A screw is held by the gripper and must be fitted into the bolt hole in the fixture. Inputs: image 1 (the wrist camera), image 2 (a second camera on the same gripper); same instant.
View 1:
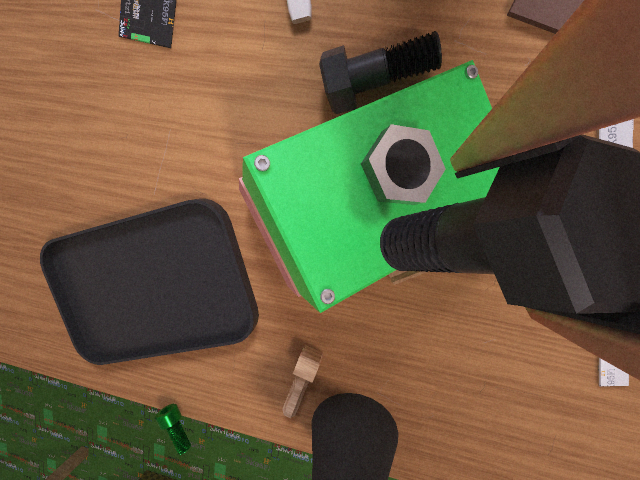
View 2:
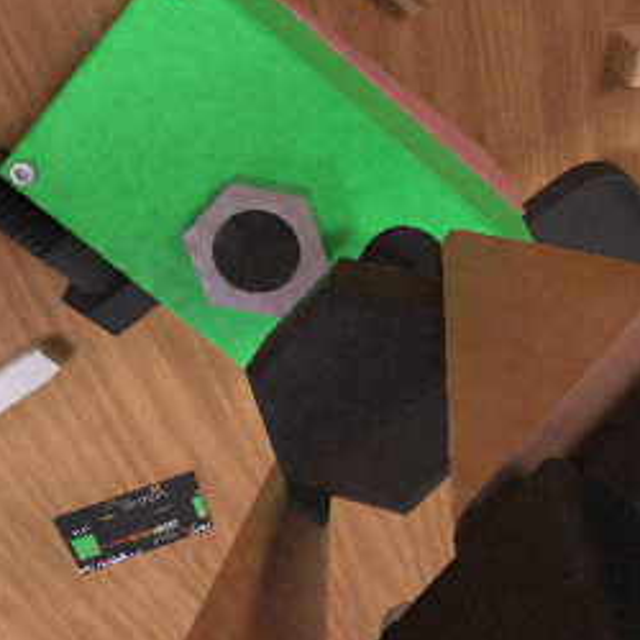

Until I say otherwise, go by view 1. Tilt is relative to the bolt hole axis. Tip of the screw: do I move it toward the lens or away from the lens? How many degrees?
Away from the lens, 7°
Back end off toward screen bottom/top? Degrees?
Toward screen top, 2°
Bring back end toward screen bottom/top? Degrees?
Toward screen bottom, 2°
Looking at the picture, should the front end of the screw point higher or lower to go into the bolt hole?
higher
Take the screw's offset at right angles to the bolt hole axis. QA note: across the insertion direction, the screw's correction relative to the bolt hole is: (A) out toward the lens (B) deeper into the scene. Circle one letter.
B
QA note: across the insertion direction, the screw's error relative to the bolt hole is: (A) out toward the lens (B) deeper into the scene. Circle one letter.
A
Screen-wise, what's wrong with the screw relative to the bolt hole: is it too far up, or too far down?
It's too far down on the screen.
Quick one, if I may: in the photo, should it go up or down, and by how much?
Up, 29 mm
